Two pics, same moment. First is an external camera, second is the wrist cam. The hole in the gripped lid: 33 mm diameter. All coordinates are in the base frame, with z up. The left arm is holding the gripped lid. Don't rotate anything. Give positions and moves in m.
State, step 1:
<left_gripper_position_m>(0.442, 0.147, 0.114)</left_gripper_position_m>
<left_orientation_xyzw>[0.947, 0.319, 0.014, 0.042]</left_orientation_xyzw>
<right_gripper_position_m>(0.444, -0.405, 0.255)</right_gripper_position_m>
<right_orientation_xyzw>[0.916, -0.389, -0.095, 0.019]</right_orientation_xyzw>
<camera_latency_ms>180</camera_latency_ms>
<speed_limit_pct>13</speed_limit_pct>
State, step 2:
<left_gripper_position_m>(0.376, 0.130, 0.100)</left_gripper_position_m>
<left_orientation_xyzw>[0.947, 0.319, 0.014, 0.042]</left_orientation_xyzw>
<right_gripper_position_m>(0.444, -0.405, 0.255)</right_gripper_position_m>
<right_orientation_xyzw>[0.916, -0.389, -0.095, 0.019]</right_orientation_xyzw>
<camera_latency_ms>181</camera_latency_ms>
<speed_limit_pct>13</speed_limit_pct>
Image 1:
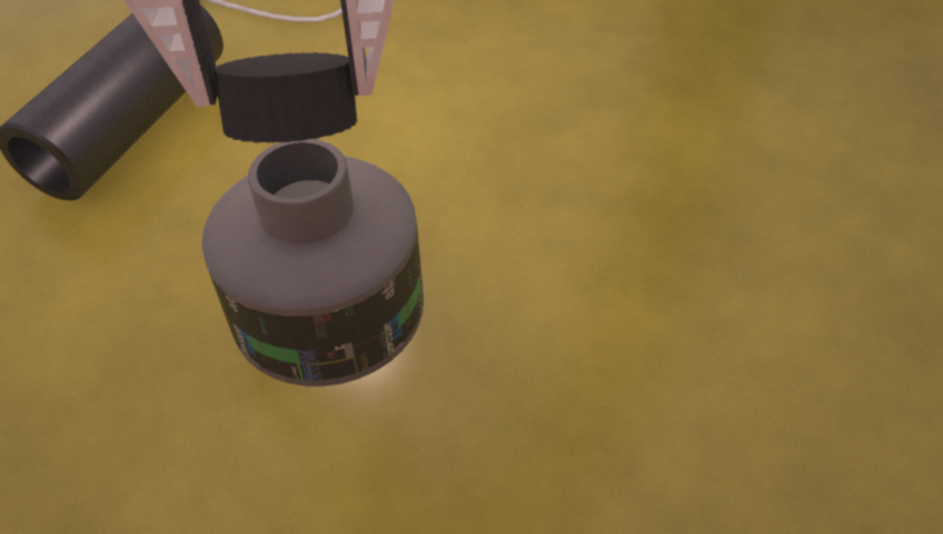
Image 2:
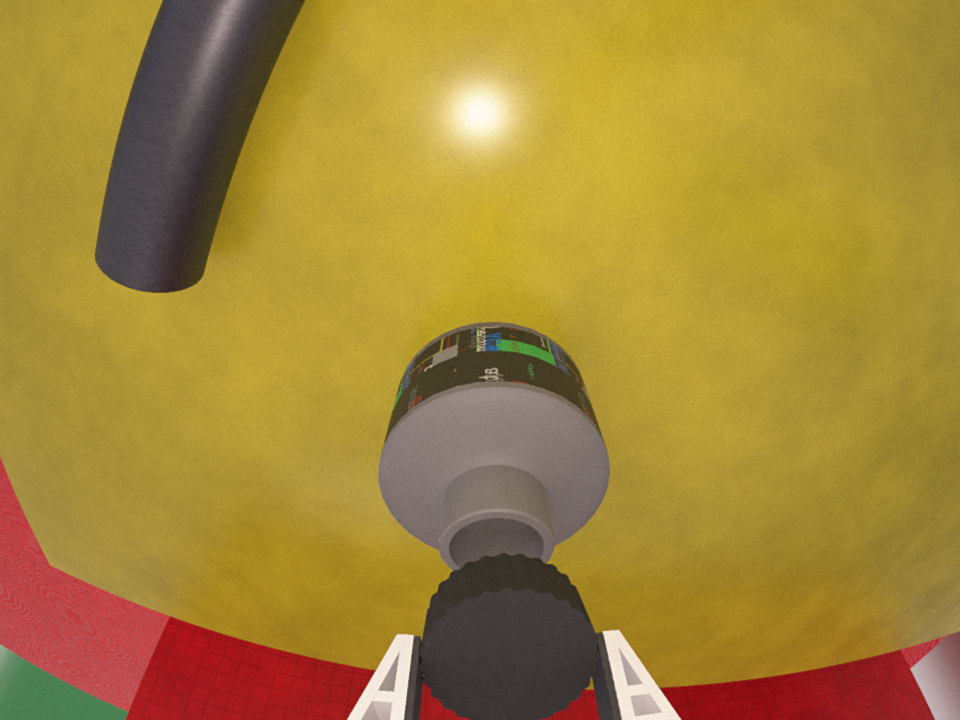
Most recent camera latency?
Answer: 181 ms
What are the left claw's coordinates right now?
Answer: (0.376, 0.130, 0.100)
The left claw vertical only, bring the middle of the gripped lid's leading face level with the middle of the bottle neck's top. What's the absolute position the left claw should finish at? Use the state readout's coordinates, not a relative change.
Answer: (0.376, 0.130, 0.079)
